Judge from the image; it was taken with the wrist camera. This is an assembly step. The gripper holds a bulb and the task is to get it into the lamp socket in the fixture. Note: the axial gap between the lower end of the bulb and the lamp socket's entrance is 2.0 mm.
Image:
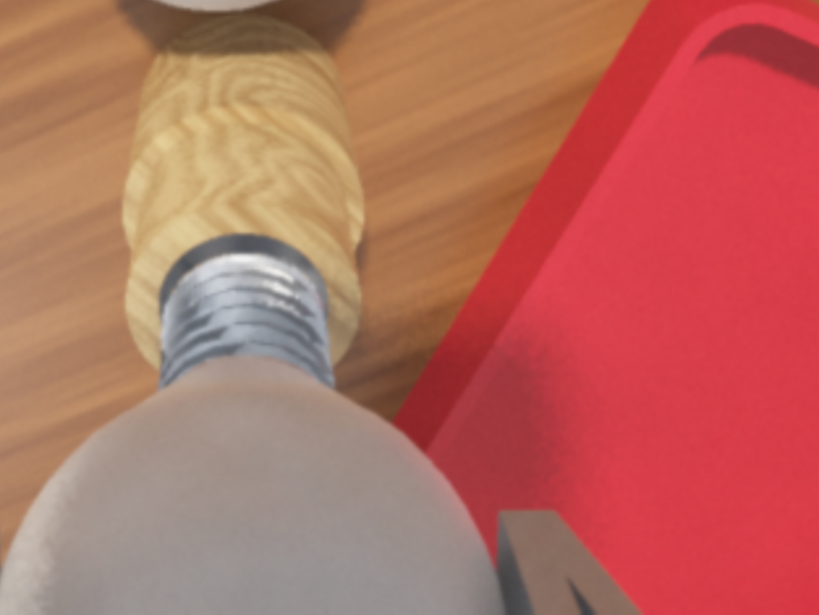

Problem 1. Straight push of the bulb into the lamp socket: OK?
Yes. It's lined up and straight, so push it straight in.
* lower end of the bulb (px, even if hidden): (245, 318)
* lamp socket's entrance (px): (243, 306)
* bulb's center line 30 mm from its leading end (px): (247, 551)
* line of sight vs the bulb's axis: 36.6°
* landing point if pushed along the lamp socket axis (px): (245, 306)
